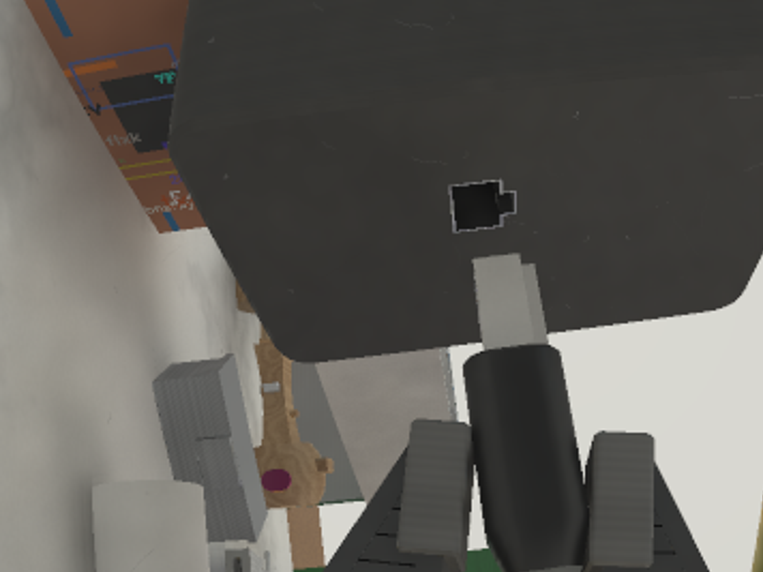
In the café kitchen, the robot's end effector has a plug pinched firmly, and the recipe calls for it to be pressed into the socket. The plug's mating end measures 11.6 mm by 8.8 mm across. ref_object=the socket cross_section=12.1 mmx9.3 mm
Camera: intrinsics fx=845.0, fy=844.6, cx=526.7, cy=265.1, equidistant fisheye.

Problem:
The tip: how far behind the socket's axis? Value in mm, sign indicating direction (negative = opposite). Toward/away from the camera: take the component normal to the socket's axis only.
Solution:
1

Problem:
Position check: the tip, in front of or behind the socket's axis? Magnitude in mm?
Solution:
1 mm behind

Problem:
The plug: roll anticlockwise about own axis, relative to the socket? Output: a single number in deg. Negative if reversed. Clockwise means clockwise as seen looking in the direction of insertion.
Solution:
0

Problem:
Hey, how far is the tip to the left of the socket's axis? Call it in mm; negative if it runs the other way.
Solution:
-1

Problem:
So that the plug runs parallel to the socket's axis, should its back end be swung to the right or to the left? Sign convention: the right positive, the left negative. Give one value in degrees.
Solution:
0
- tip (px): (496, 275)
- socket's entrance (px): (476, 206)
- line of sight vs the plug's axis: 61 degrees
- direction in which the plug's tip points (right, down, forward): [-0.15, -0.86, 0.49]
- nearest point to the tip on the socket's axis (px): (486, 273)
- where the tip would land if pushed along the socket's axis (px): (486, 209)
